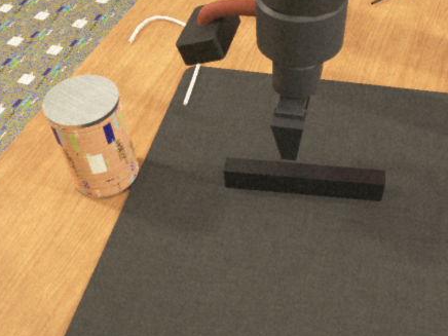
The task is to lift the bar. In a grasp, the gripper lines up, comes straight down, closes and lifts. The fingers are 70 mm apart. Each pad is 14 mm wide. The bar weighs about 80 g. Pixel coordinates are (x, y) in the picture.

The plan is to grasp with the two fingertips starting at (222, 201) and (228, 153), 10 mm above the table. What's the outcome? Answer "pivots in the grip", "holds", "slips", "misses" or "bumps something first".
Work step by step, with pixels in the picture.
Way in: clear.
The fingers overlap it by 17 mm from their tips.
Width at the pads: 20 mm
Once gripped, the pads press on it head-on.
Weight: about 80 g
Center of mass: (302, 179), 81 mm horizontally from the middle of where it's gripped
The pads can hold that.
Answer: holds
